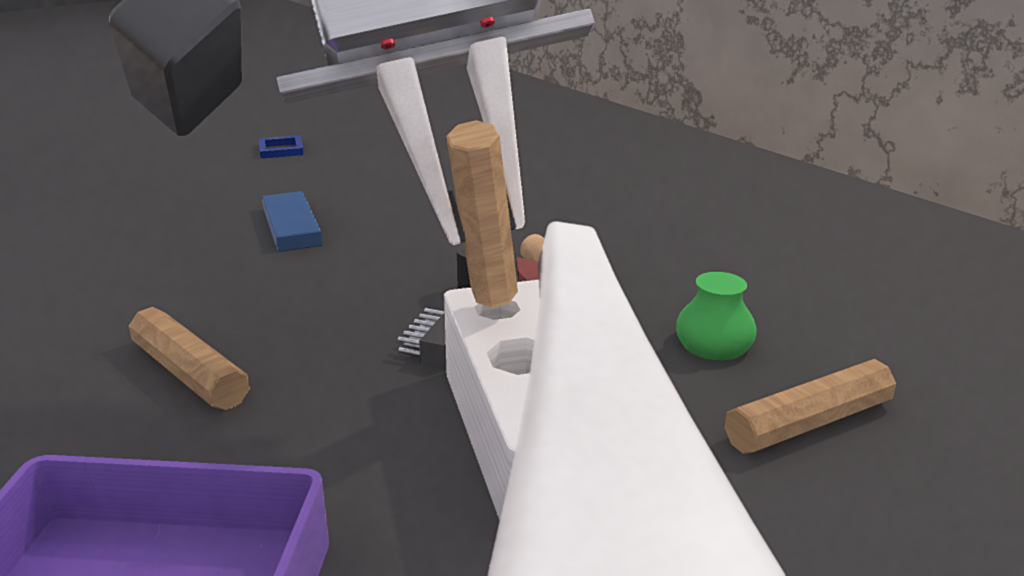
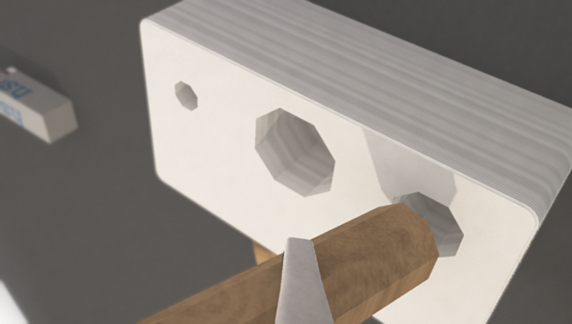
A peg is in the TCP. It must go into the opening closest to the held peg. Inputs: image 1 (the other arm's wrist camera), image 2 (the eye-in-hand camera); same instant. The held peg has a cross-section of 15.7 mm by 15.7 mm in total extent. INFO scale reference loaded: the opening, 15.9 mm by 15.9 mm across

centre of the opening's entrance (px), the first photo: (497, 308)
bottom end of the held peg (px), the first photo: (495, 292)
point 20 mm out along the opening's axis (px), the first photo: (497, 259)
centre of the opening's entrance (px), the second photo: (424, 226)
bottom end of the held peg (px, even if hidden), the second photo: (404, 240)
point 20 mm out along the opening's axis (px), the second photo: (375, 288)
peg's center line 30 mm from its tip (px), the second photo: (292, 303)
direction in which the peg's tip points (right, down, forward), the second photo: [0.75, -0.27, 0.61]
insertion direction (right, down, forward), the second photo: [0.60, -0.51, 0.62]
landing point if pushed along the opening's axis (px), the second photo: (421, 220)
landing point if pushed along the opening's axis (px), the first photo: (495, 310)

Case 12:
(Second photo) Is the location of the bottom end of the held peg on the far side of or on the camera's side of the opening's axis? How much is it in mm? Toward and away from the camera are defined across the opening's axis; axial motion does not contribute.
camera's side, 1 mm

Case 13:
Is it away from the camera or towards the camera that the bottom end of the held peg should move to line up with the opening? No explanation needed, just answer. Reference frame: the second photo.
away

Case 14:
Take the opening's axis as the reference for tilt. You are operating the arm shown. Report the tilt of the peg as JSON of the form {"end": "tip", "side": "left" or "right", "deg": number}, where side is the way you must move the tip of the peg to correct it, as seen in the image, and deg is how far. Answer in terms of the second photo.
{"end": "tip", "side": "left", "deg": 15}

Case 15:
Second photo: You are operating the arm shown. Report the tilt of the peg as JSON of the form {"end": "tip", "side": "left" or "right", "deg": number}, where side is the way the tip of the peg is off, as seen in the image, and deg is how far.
{"end": "tip", "side": "right", "deg": 15}

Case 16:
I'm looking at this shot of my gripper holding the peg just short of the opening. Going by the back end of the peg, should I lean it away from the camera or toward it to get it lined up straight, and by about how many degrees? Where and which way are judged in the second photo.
Away from the camera, 6°

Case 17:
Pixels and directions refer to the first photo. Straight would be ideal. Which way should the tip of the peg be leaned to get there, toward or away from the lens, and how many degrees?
Toward the lens, 15°

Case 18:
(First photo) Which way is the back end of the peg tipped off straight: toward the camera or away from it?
The back end is tipped toward the camera.
